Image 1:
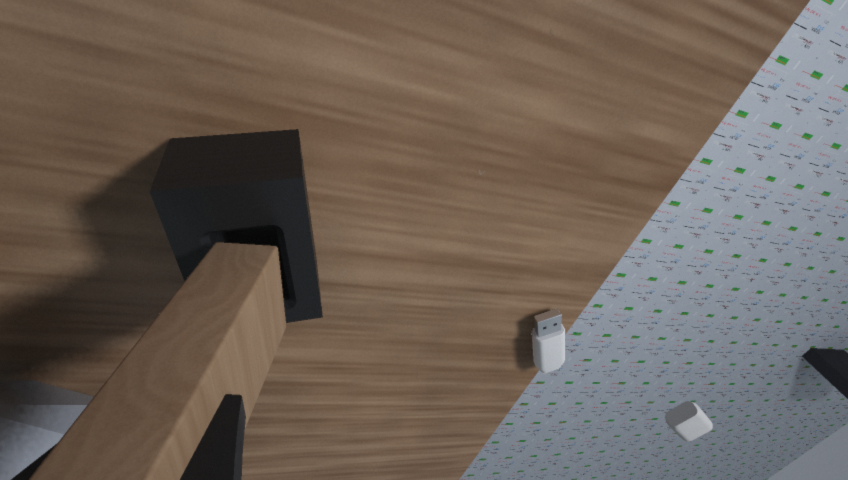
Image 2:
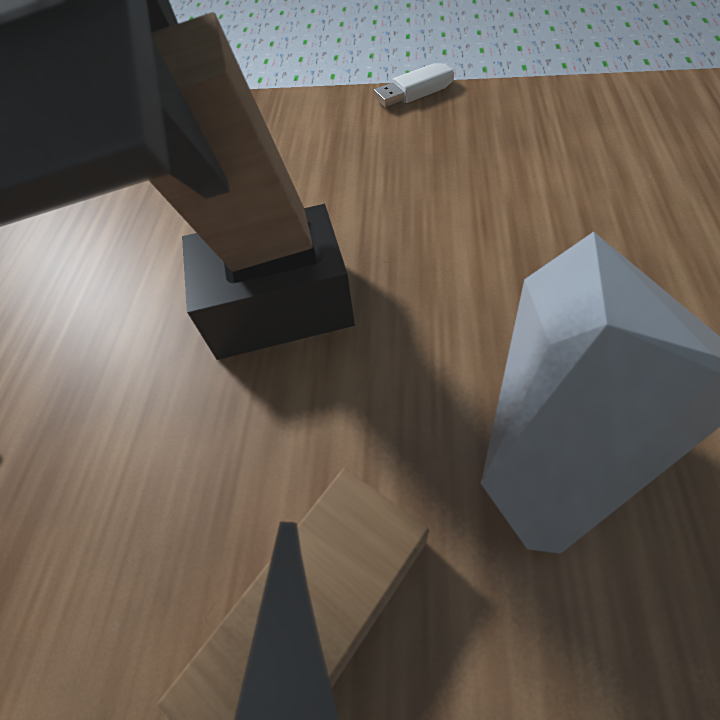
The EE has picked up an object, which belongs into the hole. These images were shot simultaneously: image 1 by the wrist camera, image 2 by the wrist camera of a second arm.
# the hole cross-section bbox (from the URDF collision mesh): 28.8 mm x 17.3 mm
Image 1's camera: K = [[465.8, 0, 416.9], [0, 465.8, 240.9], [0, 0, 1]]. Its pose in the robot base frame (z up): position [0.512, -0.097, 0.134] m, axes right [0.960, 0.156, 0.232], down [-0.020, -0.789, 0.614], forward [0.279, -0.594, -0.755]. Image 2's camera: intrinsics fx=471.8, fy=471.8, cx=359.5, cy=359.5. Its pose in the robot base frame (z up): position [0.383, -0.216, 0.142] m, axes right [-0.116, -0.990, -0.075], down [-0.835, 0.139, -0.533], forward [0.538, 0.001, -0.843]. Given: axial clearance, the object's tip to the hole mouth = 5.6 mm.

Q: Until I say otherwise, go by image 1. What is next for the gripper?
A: Tilt the object's tail end 16.5 deg to the right and 5.1 deg further from the camera, pivoting on its tip. Twist it 2.6 deg anticlockwise, as seen from its tail end. Then guide it straight in.
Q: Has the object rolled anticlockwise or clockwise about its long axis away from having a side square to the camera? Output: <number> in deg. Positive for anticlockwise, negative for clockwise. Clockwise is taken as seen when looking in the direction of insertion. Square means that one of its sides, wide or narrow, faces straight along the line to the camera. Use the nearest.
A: 29.0
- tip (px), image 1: (252, 287)
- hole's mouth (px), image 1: (252, 273)
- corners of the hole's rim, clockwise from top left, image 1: (207, 238), (275, 230), (290, 304), (231, 312)
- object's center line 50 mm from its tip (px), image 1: (162, 447)
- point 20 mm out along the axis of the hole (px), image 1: (249, 326)
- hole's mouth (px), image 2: (271, 251)
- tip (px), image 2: (267, 238)
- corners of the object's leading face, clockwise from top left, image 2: (224, 229), (303, 205), (313, 248), (231, 272)
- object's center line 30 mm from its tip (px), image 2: (230, 181)
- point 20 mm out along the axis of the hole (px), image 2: (256, 203)
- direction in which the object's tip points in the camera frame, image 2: [0.15, 0.26, 0.95]
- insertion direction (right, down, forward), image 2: [0.08, 0.53, 0.84]
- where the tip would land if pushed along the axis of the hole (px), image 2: (271, 250)
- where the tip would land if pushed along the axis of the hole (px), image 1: (253, 274)
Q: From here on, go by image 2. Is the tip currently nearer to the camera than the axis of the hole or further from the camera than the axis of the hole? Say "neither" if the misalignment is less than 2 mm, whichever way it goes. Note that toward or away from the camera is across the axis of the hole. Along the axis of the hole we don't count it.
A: neither
